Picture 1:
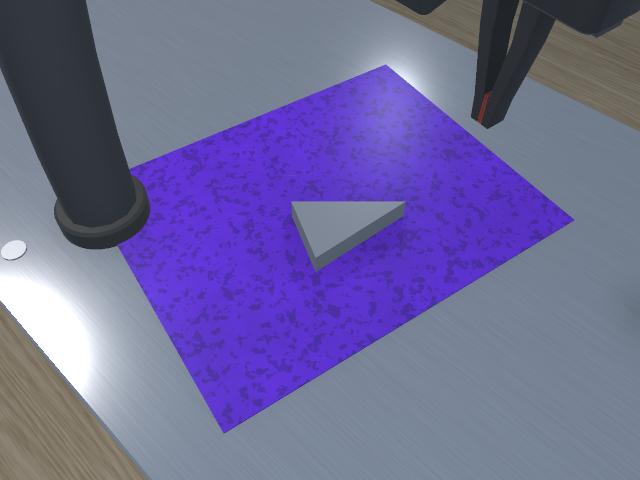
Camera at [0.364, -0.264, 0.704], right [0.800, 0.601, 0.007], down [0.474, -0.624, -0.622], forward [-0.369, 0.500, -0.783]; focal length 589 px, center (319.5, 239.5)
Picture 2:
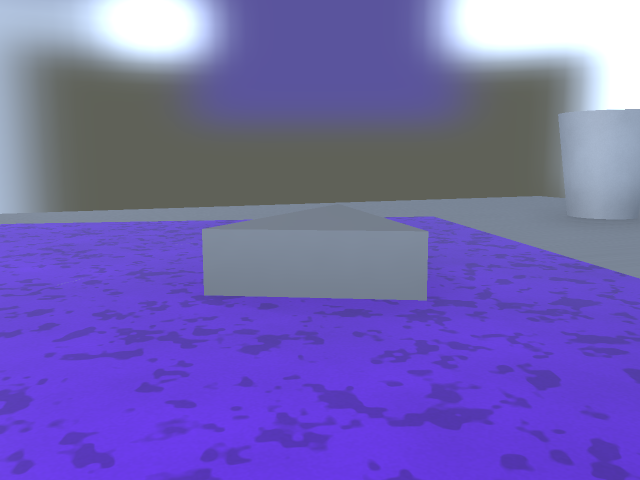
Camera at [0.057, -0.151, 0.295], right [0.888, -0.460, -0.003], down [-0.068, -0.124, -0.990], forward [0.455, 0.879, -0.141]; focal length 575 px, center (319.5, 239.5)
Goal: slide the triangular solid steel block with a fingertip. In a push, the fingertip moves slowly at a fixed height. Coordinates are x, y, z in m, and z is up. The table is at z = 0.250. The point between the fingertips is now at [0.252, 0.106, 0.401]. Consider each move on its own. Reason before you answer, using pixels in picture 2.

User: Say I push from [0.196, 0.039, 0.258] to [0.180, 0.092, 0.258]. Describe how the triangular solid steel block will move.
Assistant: Center of mass: [324, 247]
Path: [408, 248] to [314, 235]
Looking along the push, its line passes 0.035 m right of the center of mass.
Pushing on the right turns it counterclockwise.
Answer: It slides, and turns counterclockwise by about 20° (seen from above).

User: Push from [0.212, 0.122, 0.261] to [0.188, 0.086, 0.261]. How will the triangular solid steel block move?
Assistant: Center of mass: [324, 247]
Path: [342, 220] to [335, 230]
The line of the push goes through the center of mass.
That leaves almost no lever to turn it.
Answer: It slides along with almost no turn.

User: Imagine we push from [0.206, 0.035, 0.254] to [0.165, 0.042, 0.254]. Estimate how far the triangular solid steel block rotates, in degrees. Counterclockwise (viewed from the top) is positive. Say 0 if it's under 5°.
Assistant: Center of mass: [324, 247]
Path: [432, 257] to [338, 263]
The line of the push goes through the center of mass.
That leaves almost no lever to turn it.
Answer: 0
